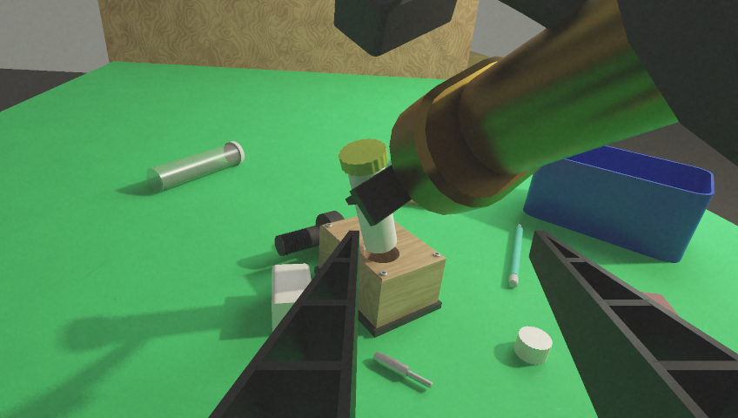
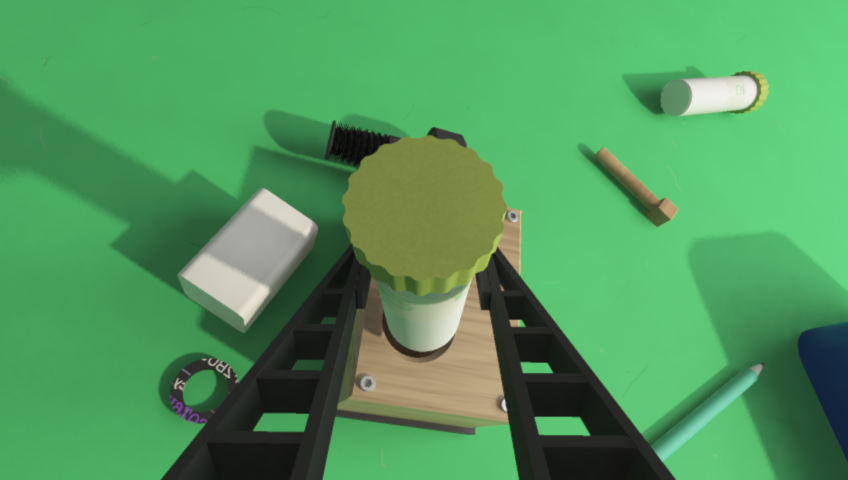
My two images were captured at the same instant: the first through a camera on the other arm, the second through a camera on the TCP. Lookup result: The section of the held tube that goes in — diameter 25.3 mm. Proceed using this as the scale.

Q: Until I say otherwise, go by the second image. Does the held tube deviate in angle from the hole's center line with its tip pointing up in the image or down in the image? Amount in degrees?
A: down, 1°
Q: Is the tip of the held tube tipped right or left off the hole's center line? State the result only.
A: right
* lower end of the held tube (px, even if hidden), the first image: [380, 242]
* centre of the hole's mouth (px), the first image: [380, 252]
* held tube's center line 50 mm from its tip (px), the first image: [370, 190]
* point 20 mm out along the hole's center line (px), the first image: [382, 229]
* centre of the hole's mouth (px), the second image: [417, 321]
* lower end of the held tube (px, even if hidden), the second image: [423, 315]
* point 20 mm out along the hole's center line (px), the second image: [436, 306]
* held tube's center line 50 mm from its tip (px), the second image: [423, 263]
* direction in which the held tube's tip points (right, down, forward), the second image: [-0.01, 0.41, 0.91]
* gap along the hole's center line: 8.9 mm
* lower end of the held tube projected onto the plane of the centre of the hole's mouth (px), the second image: [415, 321]
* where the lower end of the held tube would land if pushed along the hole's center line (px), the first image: [379, 252]
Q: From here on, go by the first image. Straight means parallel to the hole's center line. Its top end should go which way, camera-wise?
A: Away from the camera.
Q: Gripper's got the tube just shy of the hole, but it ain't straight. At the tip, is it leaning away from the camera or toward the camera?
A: Away
